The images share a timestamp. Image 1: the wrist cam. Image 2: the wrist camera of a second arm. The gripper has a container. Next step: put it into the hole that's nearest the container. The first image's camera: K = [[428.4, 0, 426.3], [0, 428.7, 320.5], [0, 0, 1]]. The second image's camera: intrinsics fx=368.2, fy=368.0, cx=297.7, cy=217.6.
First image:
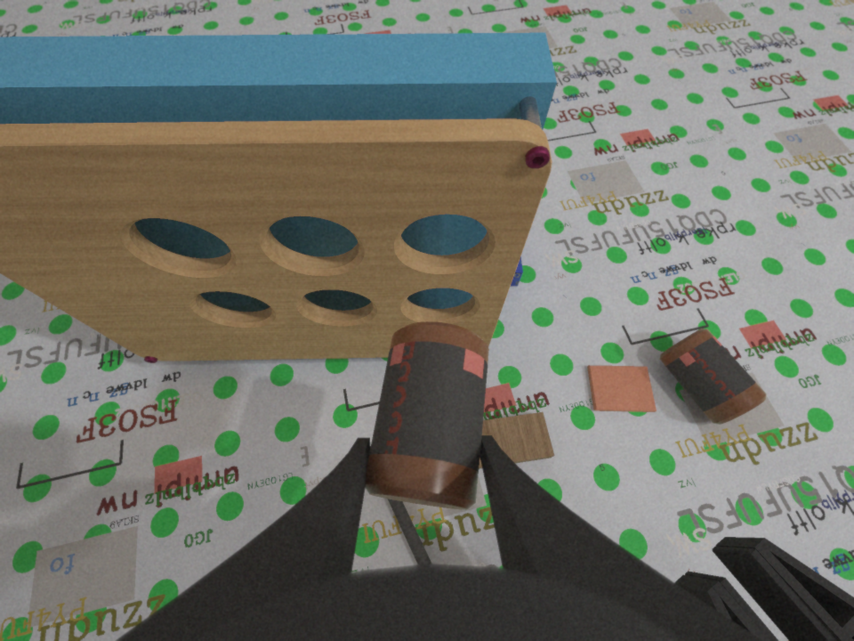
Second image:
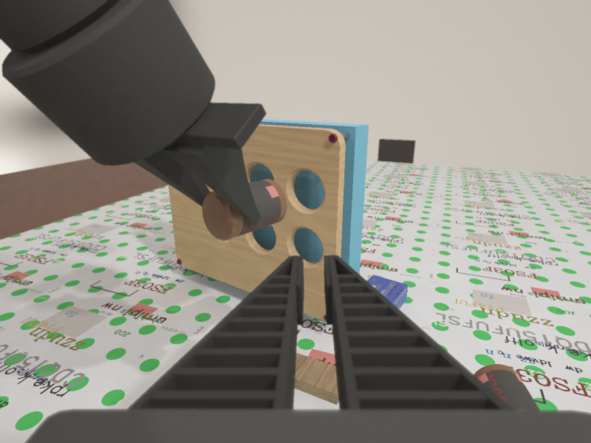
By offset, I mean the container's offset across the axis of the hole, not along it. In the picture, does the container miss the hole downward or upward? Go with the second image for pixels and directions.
It misses upward in the picture.

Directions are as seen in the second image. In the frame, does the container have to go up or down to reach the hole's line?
It has to go down in the frame.

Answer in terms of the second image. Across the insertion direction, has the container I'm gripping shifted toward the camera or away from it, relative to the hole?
It has shifted away from the camera.

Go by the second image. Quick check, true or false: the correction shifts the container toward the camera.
True

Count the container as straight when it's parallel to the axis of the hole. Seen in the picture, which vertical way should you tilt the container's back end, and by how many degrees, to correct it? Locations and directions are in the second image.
Down, 3.7°

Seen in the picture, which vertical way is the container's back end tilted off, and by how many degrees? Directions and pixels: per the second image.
Up, 3.7°

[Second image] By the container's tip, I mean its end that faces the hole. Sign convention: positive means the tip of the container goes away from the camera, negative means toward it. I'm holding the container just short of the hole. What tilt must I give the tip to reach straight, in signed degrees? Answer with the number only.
8.6
